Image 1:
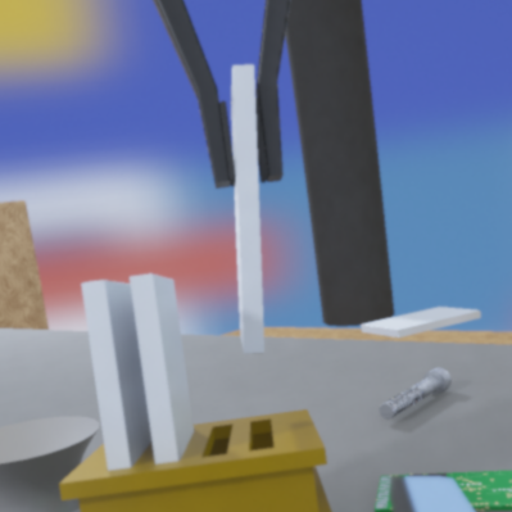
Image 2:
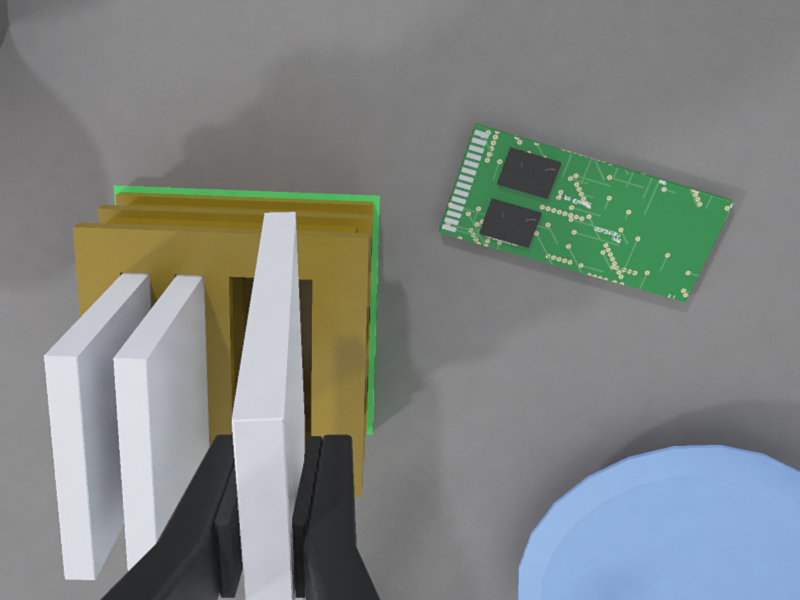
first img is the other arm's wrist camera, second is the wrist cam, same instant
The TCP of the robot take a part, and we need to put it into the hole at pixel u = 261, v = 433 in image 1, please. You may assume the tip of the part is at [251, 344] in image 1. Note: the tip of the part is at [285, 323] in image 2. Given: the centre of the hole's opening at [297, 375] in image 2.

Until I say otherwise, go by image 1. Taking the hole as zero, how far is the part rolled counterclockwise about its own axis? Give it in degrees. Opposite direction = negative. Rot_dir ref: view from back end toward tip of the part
+2.2

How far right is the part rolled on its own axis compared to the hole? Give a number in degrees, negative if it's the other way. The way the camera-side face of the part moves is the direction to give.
+2.2
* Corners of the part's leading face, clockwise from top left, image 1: [240, 337], [257, 337], [264, 353], [244, 354]
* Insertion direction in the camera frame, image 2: [0.00, -0.33, 0.95]
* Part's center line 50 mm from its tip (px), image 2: [277, 456]
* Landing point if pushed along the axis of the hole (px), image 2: [298, 285]
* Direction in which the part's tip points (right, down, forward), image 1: [0.03, 0.99, 0.10]
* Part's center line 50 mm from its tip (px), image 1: [245, 184]
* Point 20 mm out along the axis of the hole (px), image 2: [287, 413]
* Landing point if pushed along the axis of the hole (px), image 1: [261, 420]
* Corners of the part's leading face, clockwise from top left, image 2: [264, 212], [295, 211], [304, 423], [276, 425]
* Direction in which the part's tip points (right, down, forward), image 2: [-0.09, -0.38, 0.92]

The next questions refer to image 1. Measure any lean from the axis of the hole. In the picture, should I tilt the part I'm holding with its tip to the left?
No

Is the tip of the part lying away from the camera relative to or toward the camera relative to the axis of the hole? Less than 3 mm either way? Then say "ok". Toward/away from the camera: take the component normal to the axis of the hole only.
Away

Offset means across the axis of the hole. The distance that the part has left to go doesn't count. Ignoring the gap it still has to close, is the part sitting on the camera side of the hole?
No
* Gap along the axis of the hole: 24.3 mm
